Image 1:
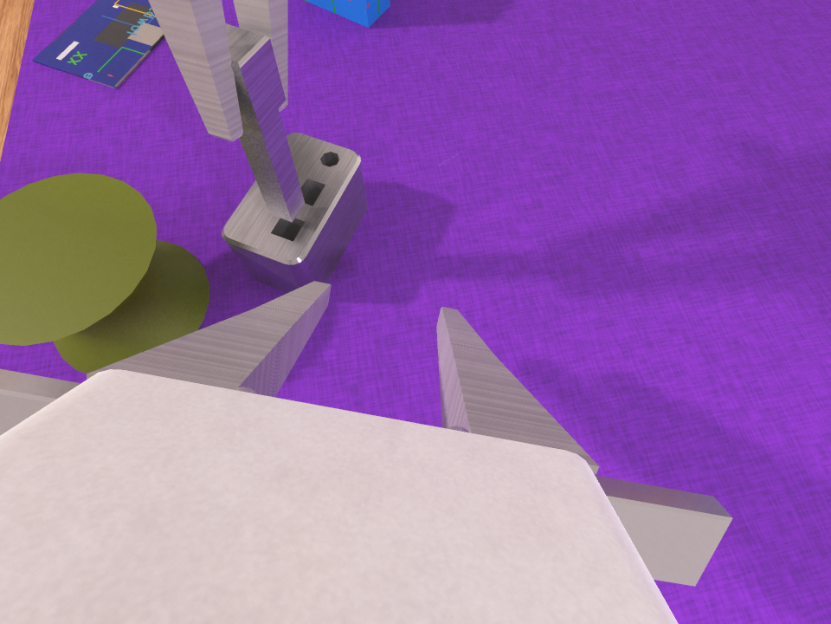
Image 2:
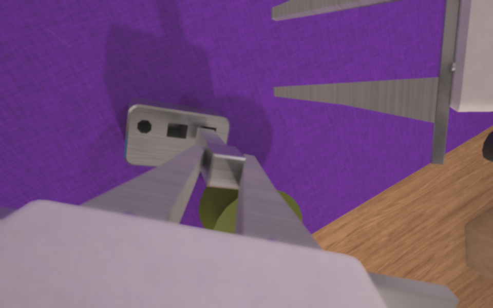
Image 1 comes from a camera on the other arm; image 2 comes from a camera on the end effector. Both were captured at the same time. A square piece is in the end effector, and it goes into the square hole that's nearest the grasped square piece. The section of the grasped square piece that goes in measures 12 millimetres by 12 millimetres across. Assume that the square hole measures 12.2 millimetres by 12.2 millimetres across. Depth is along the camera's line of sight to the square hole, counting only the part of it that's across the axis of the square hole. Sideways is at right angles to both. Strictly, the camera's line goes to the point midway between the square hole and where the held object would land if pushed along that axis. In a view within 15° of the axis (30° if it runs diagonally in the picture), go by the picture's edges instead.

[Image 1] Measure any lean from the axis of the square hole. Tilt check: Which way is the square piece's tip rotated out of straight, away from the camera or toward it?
The tip is rotated 3° toward the camera.
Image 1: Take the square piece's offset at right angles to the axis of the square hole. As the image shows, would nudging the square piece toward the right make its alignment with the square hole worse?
Yes
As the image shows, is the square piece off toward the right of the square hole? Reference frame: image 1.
Yes
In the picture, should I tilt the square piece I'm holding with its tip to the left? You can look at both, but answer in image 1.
No
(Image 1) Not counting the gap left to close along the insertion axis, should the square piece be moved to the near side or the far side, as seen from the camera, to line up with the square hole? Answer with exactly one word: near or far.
near
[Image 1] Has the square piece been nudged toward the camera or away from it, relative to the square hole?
Away from it
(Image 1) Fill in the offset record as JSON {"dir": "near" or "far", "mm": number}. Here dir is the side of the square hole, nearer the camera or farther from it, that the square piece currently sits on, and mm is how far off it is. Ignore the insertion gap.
{"dir": "far", "mm": 3.0}
